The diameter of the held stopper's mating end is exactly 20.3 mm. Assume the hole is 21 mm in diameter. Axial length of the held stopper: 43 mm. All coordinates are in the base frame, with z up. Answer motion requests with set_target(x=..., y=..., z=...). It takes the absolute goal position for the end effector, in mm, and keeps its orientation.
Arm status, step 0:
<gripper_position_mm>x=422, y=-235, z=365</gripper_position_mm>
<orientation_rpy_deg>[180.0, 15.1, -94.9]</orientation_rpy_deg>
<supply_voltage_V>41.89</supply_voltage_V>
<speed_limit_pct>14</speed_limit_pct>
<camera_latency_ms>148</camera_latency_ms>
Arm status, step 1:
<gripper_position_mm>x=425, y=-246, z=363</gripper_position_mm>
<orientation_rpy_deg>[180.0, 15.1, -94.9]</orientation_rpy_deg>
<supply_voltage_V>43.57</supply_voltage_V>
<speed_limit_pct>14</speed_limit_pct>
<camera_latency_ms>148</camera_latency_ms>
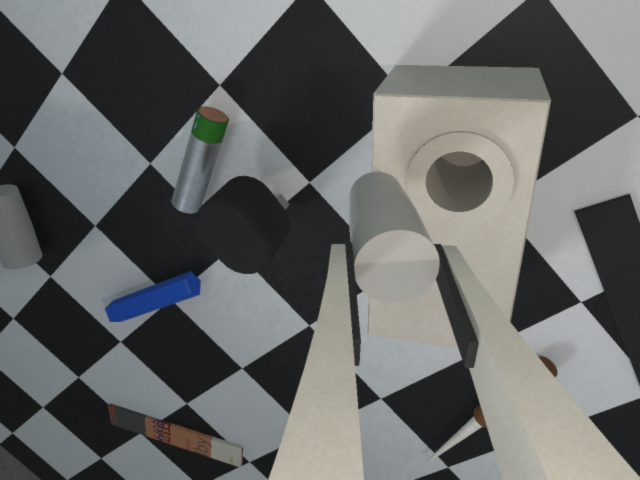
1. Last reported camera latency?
148 ms

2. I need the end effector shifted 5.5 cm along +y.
set_target(x=425, y=-191, z=363)
